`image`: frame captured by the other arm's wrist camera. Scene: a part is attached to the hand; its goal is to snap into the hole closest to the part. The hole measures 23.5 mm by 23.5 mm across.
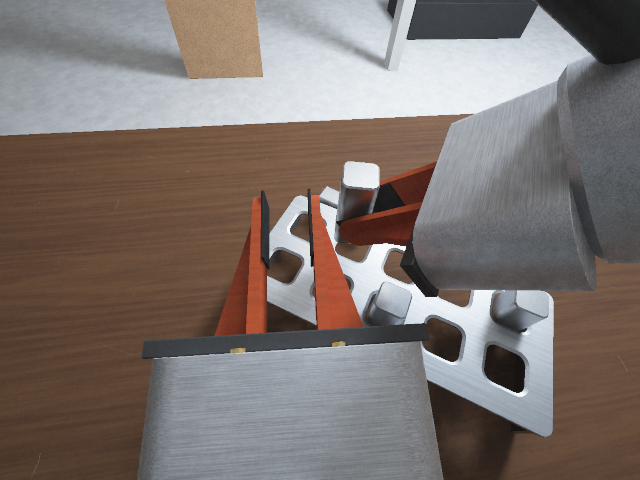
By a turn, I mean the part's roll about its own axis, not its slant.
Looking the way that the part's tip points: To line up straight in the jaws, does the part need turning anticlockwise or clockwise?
Clockwise
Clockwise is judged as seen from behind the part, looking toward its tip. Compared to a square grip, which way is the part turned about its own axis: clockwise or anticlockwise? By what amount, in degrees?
20° anticlockwise
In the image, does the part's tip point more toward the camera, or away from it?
Away
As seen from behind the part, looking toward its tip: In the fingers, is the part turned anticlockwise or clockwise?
Anticlockwise
